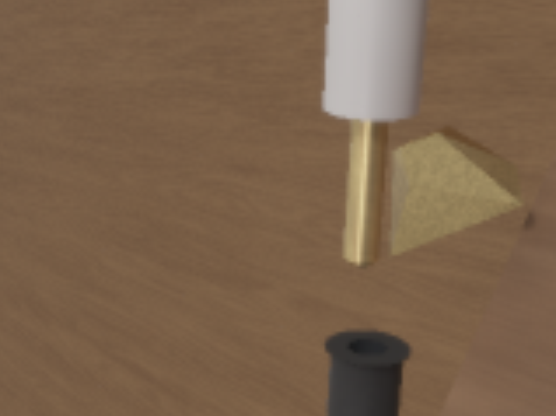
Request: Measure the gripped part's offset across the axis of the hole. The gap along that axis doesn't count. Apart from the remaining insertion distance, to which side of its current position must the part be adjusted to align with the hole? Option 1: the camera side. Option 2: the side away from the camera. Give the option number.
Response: 2
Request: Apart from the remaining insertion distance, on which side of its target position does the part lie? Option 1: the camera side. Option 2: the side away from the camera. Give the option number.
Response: 1
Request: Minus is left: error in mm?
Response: -1.5 mm
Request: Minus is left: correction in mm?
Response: 1.5 mm
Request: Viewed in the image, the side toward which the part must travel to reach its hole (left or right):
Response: Right
